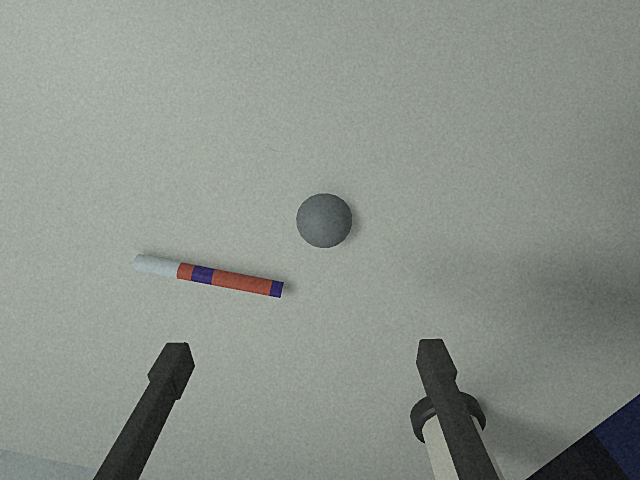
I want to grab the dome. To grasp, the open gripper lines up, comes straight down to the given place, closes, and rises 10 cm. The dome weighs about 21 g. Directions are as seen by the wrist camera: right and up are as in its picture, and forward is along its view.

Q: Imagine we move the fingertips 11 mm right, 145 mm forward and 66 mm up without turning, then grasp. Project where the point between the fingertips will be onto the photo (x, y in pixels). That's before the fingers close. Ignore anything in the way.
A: (324, 217)

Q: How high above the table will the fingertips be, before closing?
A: 7 mm

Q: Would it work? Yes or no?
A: Yes
